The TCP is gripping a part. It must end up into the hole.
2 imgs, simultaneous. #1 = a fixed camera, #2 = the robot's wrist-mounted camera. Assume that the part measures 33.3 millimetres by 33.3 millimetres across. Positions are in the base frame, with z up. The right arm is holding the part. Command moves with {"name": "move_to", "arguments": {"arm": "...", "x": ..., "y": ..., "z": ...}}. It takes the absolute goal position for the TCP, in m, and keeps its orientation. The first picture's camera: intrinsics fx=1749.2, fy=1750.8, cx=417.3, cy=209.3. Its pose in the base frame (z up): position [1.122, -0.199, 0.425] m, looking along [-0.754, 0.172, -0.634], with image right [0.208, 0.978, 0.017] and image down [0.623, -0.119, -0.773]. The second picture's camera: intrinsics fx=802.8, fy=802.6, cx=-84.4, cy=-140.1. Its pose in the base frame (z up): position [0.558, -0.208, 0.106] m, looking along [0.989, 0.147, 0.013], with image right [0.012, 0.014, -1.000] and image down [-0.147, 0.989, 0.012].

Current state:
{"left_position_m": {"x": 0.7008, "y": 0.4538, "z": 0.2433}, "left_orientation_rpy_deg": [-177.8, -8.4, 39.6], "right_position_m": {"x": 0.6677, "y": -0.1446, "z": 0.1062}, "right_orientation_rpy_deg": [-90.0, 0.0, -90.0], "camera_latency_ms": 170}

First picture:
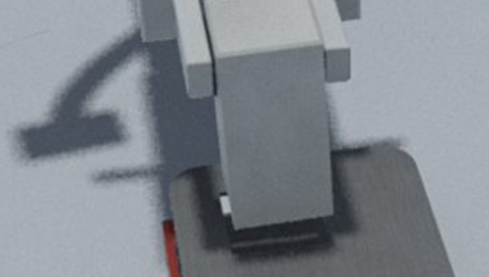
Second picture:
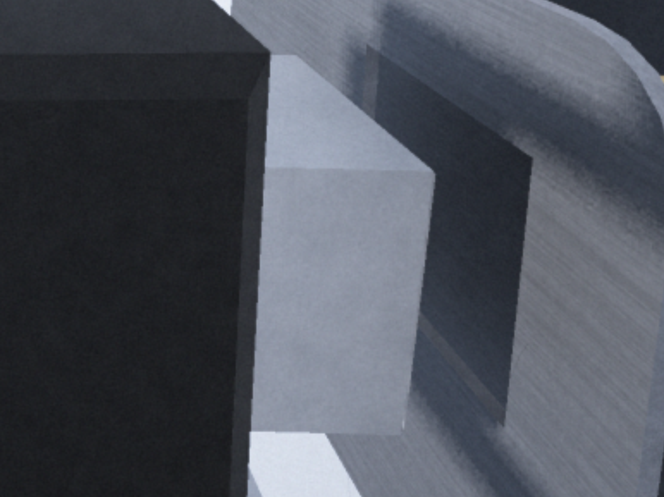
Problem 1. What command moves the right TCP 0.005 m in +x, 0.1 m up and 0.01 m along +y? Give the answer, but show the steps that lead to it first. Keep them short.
Now at {"x": 0.6677, "y": -0.1446, "z": 0.1062}
Move by {"x": 0.0050, "y": 0.0100, "z": 0.1000}
x: 0.6677 + 0.0050 = 0.6727
y: -0.1446 + 0.0100 = -0.1346
z: 0.1062 + 0.1000 = 0.2062
=> {"name": "move_to", "arguments": {"arm": "right", "x": 0.6727, "y": -0.1346, "z": 0.2062}}
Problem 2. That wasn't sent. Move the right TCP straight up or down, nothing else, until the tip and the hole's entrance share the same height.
{"name": "move_to", "arguments": {"arm": "right", "x": 0.6677, "y": -0.1446, "z": 0.0959}}
